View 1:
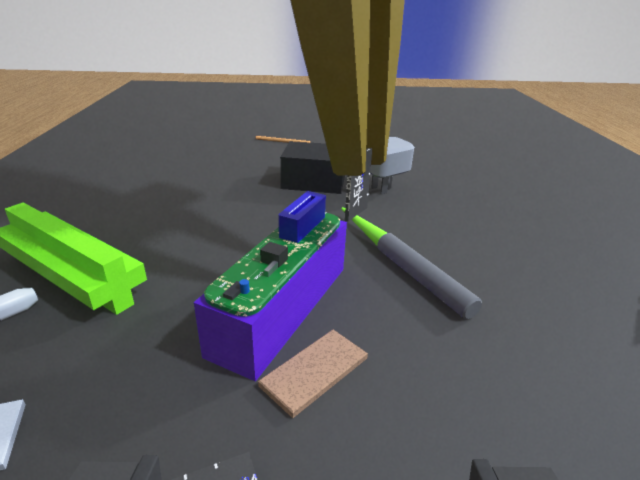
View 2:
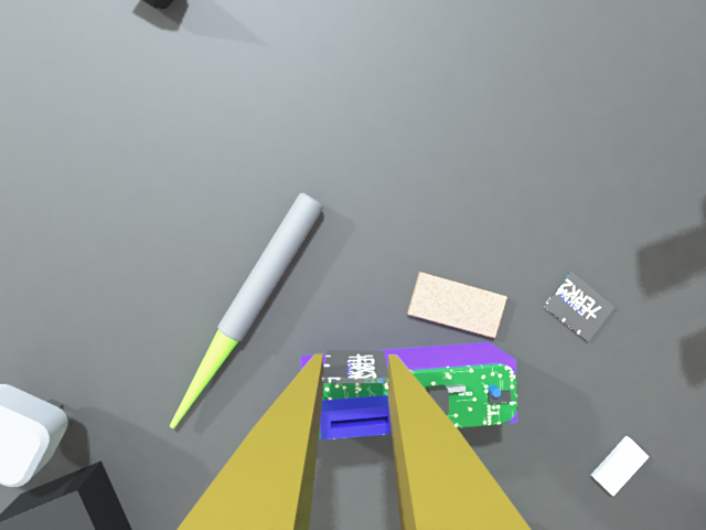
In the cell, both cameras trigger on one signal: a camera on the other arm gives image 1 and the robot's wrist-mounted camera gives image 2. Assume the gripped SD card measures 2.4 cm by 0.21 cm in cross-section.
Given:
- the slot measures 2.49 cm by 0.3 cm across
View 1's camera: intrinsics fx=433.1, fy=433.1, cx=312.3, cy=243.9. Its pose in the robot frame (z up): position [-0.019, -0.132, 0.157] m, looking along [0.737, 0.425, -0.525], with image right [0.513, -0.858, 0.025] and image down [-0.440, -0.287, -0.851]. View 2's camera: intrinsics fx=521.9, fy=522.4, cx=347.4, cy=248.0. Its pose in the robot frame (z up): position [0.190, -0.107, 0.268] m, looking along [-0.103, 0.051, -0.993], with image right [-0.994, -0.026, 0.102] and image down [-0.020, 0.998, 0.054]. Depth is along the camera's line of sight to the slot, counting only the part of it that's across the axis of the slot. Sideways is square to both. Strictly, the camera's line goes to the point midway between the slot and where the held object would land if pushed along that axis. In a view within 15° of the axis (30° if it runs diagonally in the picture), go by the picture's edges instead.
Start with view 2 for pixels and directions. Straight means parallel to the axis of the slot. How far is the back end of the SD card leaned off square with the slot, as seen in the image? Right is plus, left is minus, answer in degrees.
-8°
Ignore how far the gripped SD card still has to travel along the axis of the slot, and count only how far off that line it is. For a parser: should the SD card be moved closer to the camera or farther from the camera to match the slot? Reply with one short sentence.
It should be moved farther from the camera.
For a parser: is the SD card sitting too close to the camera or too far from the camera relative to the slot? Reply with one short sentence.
It is too close to the camera.
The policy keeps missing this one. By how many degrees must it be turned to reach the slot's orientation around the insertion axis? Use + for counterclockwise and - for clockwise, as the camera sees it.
3°
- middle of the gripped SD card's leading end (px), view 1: (356, 214)
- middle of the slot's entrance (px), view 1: (303, 204)
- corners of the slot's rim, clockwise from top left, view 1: (289, 213), (311, 195), (315, 196), (294, 214)
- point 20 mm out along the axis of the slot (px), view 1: (303, 169)
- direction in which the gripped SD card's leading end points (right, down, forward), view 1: [-0.03, 0.91, 0.41]
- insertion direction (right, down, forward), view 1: [-0.02, 0.85, 0.52]
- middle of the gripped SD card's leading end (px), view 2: (355, 352)
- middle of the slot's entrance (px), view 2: (360, 422)
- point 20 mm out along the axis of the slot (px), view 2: (366, 442)
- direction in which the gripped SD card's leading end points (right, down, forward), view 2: [0.02, -0.12, 0.99]
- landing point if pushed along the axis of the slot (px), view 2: (355, 351)
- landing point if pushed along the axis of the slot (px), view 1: (356, 217)
